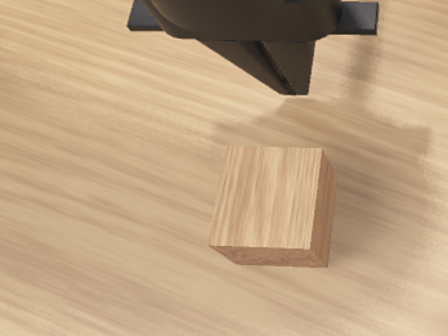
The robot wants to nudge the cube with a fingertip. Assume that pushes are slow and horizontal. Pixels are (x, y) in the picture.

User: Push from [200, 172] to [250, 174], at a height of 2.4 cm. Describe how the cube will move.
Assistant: It slides, and turns clockwise by about 25° (seen from above).
